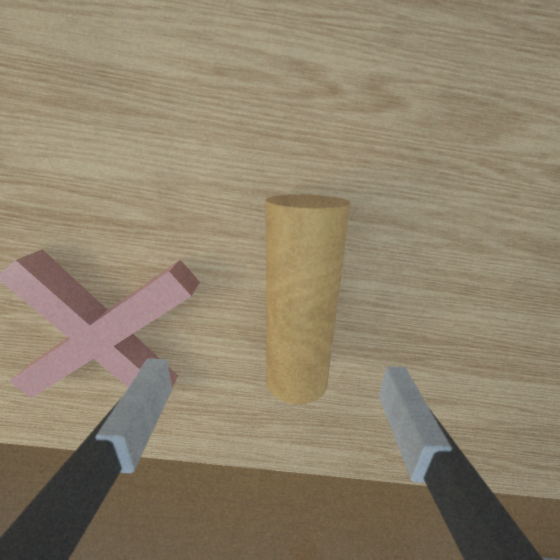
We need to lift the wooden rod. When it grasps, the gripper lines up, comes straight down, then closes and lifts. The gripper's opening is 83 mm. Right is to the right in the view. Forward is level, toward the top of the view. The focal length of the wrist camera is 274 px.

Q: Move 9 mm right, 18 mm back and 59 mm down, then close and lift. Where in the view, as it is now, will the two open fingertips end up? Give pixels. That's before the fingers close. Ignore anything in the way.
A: (226, 326) and (361, 330)

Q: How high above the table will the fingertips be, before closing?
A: 14 mm

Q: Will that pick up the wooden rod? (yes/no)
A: yes

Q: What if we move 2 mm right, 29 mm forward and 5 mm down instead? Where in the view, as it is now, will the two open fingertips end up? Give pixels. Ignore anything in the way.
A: (167, 303) and (395, 310)

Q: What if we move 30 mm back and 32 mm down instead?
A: (201, 373) and (354, 378)

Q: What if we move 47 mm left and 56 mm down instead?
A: (125, 302) and (269, 307)

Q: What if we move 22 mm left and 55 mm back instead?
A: (144, 462) and (317, 467)
